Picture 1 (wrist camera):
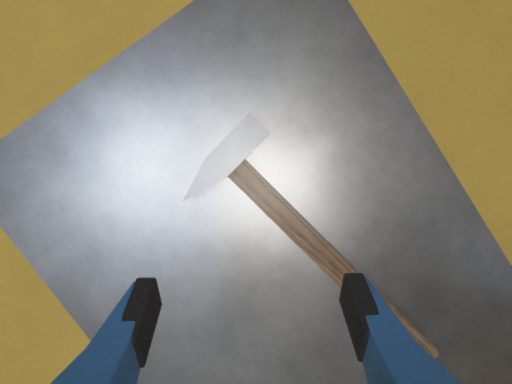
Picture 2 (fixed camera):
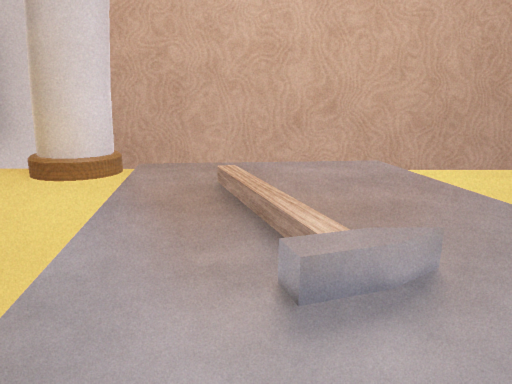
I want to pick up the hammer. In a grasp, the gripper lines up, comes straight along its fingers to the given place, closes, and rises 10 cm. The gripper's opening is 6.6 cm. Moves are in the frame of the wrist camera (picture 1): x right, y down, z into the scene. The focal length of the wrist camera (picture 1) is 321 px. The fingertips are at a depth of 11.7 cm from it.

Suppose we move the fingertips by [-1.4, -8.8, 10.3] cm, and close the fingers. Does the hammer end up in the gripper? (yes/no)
no

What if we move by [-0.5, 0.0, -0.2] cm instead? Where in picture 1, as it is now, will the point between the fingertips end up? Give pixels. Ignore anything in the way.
[237, 290]

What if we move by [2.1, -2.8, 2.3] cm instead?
[299, 209]

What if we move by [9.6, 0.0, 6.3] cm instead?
[425, 255]
